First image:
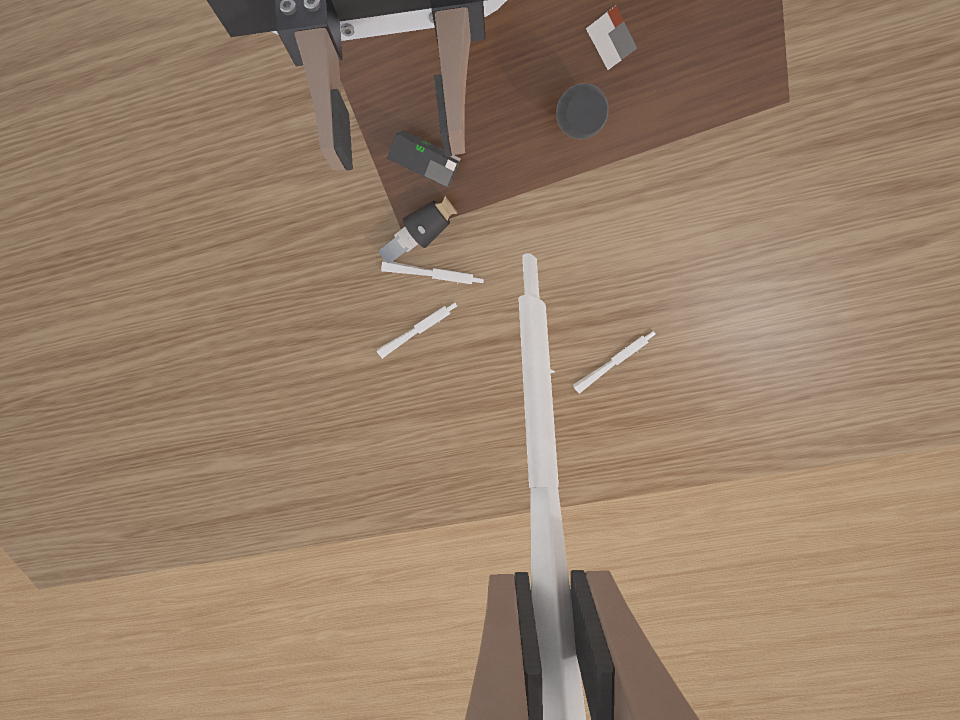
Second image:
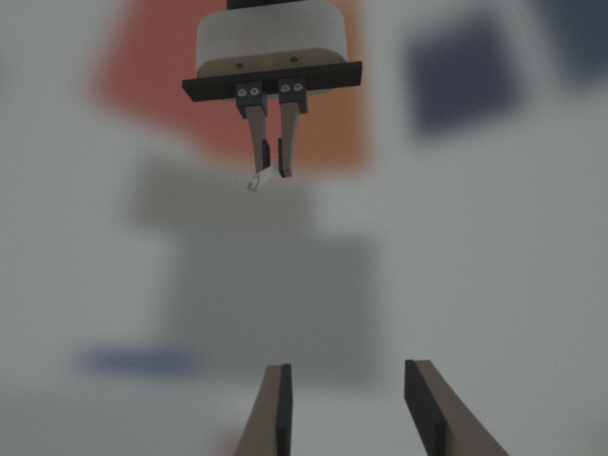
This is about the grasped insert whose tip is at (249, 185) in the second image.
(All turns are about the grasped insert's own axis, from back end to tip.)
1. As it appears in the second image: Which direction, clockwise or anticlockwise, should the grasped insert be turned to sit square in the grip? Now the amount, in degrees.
anticlockwise, 31 degrees
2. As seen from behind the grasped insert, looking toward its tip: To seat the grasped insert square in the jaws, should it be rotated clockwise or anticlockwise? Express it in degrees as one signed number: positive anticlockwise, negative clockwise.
-31
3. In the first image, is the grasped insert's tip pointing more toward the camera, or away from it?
away
